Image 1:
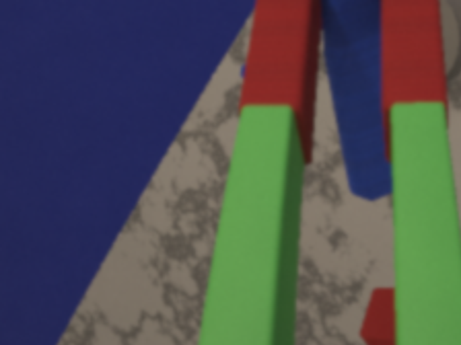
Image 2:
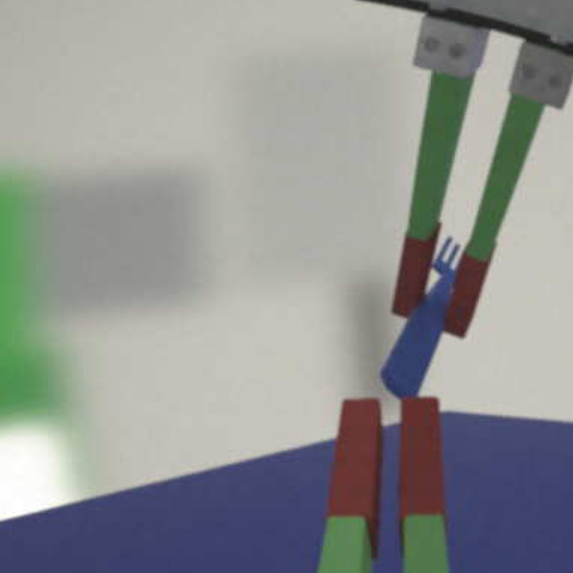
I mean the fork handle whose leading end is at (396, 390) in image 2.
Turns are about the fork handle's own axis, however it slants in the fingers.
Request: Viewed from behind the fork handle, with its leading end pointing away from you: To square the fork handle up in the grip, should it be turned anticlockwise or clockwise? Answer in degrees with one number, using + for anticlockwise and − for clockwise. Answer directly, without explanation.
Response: -28
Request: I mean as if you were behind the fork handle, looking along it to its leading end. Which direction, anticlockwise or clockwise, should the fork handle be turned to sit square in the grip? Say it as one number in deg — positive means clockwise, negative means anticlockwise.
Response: 28
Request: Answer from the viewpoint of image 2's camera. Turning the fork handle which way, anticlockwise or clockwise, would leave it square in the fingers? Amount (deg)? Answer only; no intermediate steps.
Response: anticlockwise, 28°
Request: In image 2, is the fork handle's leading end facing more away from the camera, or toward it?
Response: toward
